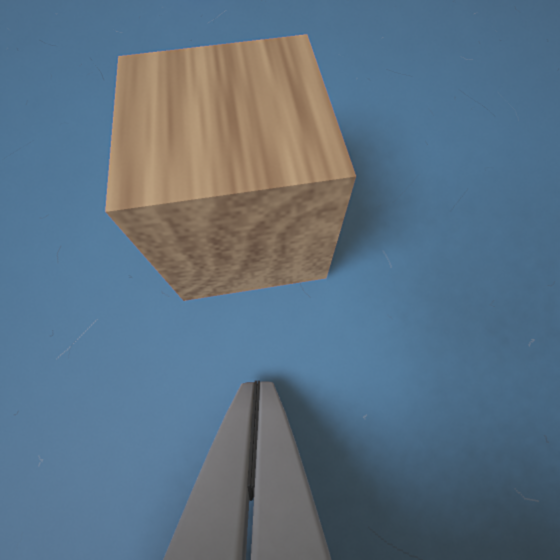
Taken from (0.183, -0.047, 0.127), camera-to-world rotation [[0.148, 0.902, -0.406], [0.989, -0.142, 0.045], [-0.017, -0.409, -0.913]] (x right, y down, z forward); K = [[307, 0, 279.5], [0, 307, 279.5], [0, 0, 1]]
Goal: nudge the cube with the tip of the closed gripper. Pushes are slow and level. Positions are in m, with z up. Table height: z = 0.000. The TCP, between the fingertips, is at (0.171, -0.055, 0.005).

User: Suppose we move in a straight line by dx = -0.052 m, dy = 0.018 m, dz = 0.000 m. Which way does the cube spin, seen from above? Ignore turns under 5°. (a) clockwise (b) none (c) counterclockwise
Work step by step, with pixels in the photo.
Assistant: The push goes from (258, 387) to (284, 260).
In the photo, it goes mostly up.
The center of mass is at (237, 183). Projected to the push's height, it's at (245, 223).
The push's line passes right of the center of mass.
Pushing up, right of the center of mass, turns it counterclockwise.
Answer: c
